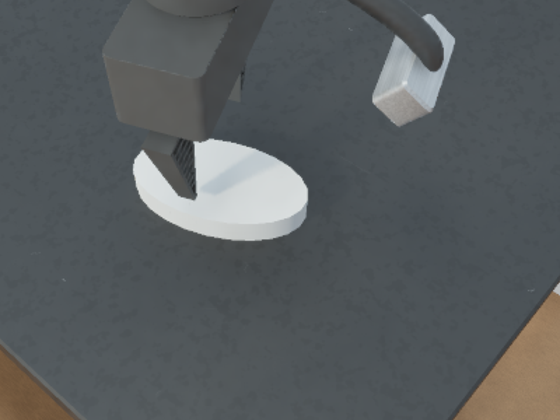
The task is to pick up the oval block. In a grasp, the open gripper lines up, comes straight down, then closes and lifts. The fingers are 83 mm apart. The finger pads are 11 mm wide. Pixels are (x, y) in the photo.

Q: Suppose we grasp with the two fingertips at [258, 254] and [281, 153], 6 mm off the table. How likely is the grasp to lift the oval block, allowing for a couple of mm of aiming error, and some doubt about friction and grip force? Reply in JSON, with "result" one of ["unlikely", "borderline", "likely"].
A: {"result": "likely"}
